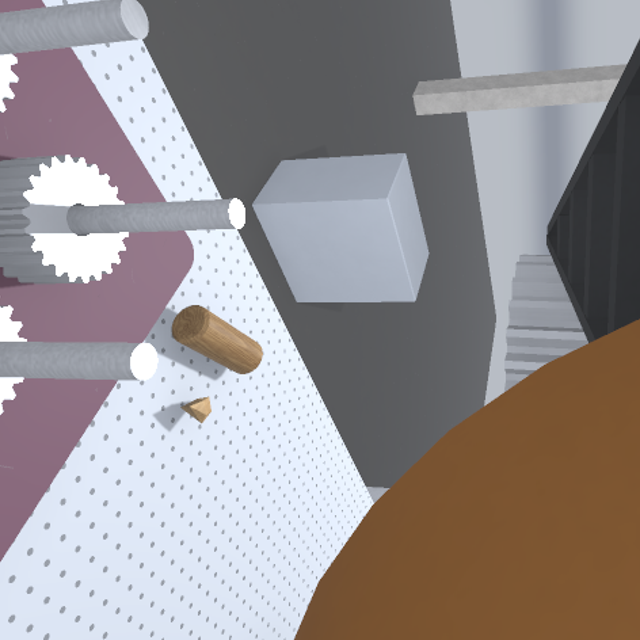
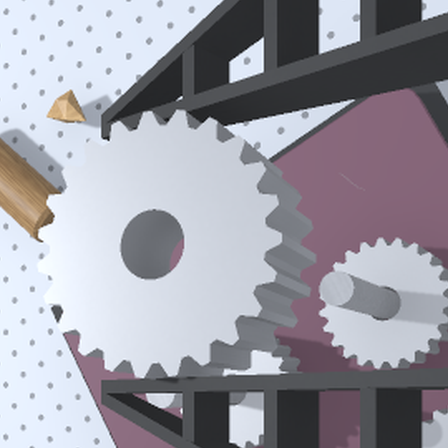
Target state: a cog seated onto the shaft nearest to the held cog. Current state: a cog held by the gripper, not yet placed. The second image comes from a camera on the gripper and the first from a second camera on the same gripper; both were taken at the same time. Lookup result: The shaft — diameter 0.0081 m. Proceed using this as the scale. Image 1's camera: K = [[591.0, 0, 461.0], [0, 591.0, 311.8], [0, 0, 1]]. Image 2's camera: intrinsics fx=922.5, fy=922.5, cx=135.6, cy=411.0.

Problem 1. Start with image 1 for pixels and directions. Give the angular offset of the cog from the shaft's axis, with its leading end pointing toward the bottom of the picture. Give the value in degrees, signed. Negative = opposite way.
-3
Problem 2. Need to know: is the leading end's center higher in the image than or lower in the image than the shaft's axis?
Higher
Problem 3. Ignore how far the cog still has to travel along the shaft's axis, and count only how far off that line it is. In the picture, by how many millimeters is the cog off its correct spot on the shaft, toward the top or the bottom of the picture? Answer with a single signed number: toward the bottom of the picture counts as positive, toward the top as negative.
-2.7 mm
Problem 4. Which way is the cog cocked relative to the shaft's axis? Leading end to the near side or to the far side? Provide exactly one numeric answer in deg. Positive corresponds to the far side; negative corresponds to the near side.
1
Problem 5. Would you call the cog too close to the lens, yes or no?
Yes
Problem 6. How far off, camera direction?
1.0 mm too close to the camera.
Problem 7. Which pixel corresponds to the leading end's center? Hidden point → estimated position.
(519, 352)
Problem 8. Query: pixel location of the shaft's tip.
(144, 361)
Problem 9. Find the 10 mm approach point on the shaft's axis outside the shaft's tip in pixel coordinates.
(185, 362)
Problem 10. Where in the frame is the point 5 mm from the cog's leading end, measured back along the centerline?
(545, 354)
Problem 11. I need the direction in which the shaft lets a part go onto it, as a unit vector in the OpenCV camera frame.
[-0.98, 0.00, 0.20]
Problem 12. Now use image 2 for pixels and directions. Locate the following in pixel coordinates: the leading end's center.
(198, 263)
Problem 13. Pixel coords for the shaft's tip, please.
(336, 288)
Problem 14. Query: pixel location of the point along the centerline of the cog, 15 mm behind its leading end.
(159, 247)
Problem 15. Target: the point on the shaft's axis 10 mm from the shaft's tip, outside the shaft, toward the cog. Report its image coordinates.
(324, 284)
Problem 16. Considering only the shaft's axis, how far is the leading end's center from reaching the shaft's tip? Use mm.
81.0 mm
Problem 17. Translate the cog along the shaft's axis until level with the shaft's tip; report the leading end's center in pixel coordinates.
(335, 301)
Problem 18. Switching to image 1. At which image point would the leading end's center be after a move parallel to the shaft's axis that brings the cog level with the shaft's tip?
(141, 348)
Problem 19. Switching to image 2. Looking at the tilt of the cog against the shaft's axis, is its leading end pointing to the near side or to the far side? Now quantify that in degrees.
Far side, 1°
